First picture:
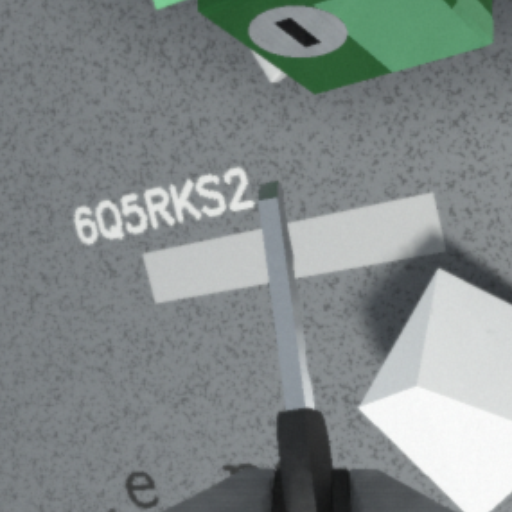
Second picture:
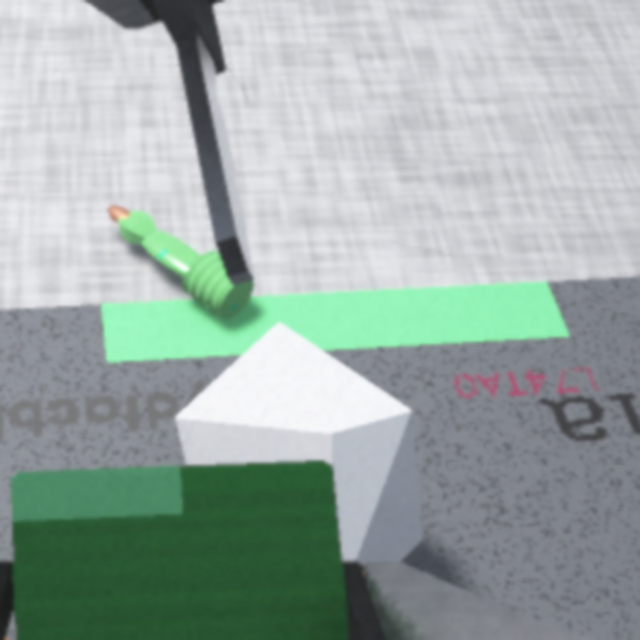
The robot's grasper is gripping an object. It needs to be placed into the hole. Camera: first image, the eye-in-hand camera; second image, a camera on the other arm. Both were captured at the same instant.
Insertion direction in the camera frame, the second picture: [0.06, 0.96, -0.27]
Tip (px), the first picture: (270, 184)
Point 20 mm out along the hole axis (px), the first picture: (295, 170)
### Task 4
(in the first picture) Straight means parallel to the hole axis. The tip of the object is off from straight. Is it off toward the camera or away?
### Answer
toward
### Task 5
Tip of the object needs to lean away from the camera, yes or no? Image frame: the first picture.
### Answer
Yes
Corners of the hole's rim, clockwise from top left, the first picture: (273, 22), (290, 17), (321, 42), (305, 47)
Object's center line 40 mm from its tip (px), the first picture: (312, 492)
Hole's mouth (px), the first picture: (298, 32)
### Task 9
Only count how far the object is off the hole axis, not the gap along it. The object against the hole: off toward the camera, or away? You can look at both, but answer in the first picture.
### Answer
away
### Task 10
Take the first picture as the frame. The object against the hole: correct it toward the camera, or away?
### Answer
toward the camera
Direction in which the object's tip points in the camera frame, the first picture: [-0.14, -0.97, 0.18]
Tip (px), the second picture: (241, 278)
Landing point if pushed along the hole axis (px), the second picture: (257, 480)
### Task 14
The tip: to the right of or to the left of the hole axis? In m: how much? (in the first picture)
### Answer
Left, 0.0032 m
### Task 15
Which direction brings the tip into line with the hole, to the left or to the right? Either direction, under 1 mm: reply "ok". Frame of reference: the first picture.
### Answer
Right
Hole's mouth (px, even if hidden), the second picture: (222, 483)
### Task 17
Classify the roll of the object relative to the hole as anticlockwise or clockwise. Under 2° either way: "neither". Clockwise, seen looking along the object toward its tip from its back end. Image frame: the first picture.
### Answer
Clockwise
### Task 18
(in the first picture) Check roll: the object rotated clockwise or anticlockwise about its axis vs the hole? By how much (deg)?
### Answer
Clockwise, 24.0°
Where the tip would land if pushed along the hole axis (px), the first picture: (274, 37)
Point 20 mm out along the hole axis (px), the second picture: (208, 295)
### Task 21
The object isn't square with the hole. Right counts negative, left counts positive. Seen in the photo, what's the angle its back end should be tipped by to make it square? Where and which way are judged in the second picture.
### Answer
-6.2°
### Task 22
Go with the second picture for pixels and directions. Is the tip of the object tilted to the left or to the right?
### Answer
The tip is tilted to the right.
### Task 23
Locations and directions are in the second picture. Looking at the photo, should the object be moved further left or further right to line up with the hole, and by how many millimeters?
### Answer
Further left, 3.5 mm
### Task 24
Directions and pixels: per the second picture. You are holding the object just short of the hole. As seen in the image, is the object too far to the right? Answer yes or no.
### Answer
Yes
